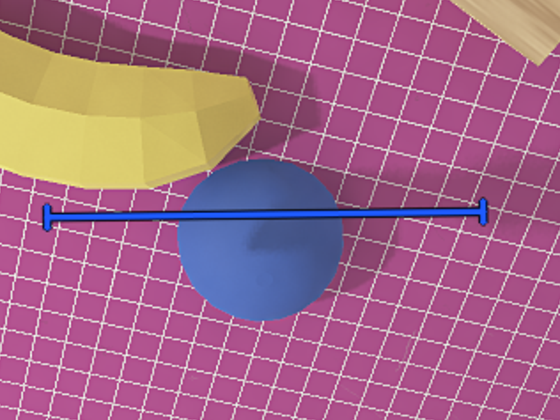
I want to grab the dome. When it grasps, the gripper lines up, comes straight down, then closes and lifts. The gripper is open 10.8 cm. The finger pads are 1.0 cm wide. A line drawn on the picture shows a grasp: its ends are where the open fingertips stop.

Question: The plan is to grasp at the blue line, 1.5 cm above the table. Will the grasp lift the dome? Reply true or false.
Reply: false
